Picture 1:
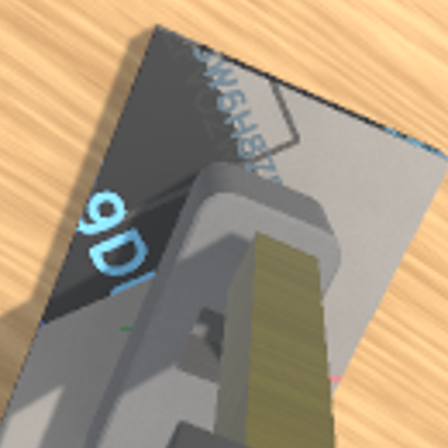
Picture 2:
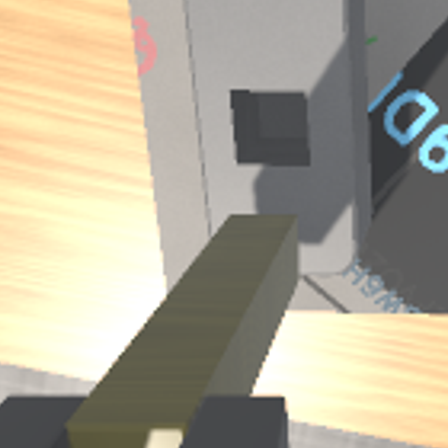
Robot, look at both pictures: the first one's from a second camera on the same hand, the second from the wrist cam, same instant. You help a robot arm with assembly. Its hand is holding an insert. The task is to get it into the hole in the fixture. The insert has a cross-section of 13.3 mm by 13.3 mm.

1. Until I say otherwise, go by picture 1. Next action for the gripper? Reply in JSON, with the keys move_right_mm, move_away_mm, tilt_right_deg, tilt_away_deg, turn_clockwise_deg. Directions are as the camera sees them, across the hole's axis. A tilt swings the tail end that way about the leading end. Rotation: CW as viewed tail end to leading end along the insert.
{"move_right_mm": -12.6, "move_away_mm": 18.2, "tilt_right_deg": 5, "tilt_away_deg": -2, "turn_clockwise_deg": -1}
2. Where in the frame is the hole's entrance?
(222, 350)
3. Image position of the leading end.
(273, 272)
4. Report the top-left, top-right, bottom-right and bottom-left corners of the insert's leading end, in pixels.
(257, 233), (314, 258), (288, 310), (231, 286)
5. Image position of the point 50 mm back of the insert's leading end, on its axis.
(272, 392)
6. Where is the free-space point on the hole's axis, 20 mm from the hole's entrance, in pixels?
(226, 392)
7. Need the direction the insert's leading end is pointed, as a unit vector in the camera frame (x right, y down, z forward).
[0.00, -0.44, 0.90]
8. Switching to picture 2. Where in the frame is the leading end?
(266, 245)
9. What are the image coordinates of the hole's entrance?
(270, 128)
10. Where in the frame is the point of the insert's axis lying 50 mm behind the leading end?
(214, 334)
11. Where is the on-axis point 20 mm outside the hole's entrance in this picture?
(247, 154)
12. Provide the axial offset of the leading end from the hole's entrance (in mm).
7.6 mm
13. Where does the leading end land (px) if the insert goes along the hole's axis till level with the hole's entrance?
(273, 233)
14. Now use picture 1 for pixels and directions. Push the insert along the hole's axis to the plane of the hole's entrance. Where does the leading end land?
(270, 259)
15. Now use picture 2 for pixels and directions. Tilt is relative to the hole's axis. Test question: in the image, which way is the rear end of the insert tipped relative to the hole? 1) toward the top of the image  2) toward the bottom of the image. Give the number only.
1
